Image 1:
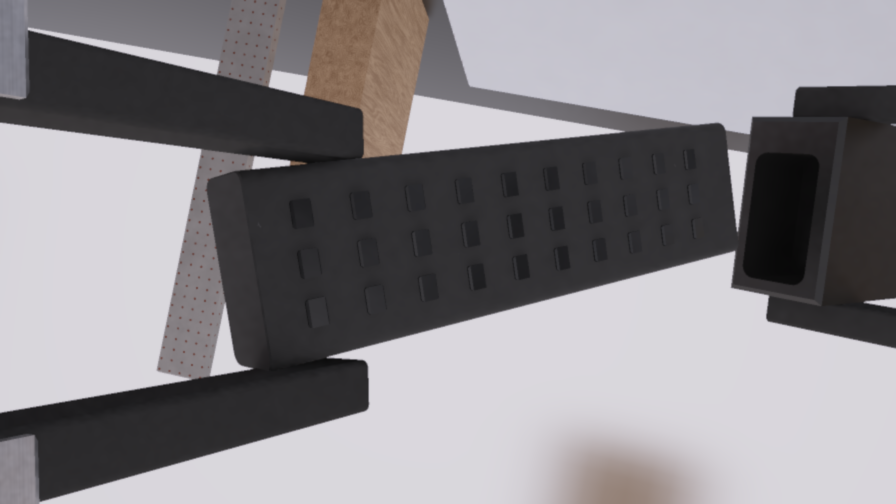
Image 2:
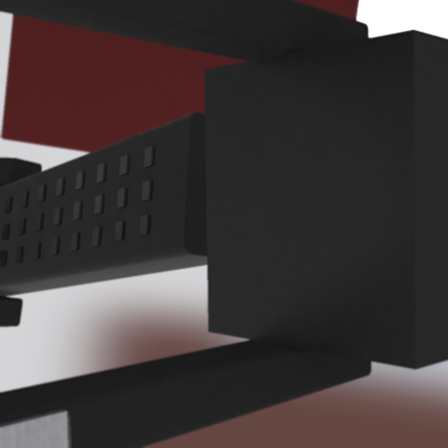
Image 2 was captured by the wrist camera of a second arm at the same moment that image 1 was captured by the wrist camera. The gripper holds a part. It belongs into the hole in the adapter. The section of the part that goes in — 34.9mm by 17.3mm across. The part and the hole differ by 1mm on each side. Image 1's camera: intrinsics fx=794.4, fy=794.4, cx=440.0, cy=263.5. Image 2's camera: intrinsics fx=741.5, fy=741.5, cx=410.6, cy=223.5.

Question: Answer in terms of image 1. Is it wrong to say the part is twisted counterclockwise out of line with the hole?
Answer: No
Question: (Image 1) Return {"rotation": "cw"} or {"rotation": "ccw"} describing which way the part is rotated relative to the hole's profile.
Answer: {"rotation": "ccw"}
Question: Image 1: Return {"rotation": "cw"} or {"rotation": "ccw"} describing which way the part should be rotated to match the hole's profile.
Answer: {"rotation": "cw"}
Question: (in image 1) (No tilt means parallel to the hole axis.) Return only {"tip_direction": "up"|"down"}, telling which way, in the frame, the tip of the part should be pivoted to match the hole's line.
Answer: {"tip_direction": "down"}
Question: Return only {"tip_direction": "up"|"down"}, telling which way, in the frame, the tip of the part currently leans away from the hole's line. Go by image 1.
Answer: {"tip_direction": "up"}
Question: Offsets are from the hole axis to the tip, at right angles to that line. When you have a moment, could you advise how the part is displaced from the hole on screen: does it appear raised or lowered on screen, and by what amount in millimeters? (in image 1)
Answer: Raised, 6.9 mm
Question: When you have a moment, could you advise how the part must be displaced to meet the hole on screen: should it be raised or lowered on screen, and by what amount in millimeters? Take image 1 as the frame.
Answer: Lowered, 6.9 mm
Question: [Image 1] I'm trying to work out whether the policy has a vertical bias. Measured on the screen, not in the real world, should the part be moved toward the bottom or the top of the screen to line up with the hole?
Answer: Bottom
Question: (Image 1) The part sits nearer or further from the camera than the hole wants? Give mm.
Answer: Further, 7.4 mm.
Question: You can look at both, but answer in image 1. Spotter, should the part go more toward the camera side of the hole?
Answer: Yes
